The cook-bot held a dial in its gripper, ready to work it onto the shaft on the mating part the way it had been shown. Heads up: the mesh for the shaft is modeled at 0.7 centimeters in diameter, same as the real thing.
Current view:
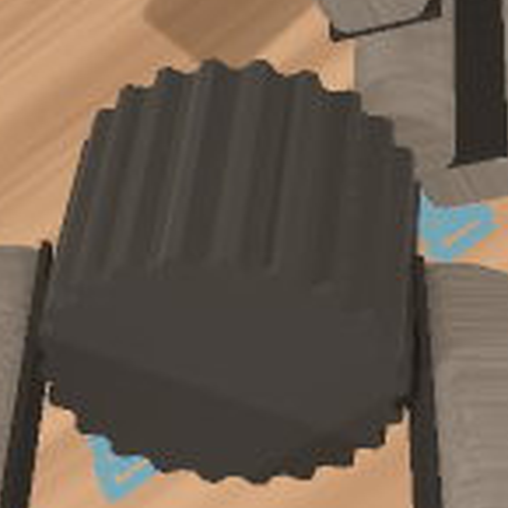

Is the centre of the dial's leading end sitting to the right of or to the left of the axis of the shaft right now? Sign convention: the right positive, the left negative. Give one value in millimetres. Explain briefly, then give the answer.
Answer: Leading end at [250, 181], shaft at [402, 149]
Gap along the axis ≈ 1.2 mm
Pushed straight on, it lands at [251, 167]
Its miss has a component of 150.2 px to the left
Scale that way ≈ 14.83 px/mm
Offset = 150.2 / 14.83 = 10.1 mm
=> -10.1

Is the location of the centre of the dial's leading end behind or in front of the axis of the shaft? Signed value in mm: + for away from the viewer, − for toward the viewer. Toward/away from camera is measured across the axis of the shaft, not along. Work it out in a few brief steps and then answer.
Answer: Leading end at [250, 181], shaft at [402, 149]
Gap along the axis ≈ 1.2 mm
Pushed straight on, it lands at [251, 167]
Its miss has a component of 26.3 px away from the viewer
Scale that way ≈ 9.19 px/mm
Offset = 26.3 / 9.19 = 2.9 mm
=> 2.9

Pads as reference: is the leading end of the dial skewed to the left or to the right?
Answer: Right

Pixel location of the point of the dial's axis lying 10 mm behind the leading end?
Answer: [231, 299]

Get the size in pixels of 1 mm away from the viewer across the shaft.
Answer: 9.4

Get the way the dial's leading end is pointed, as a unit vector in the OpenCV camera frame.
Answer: [0.10, -0.67, 0.73]

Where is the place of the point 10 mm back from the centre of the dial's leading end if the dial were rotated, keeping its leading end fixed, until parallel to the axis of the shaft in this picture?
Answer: [238, 306]
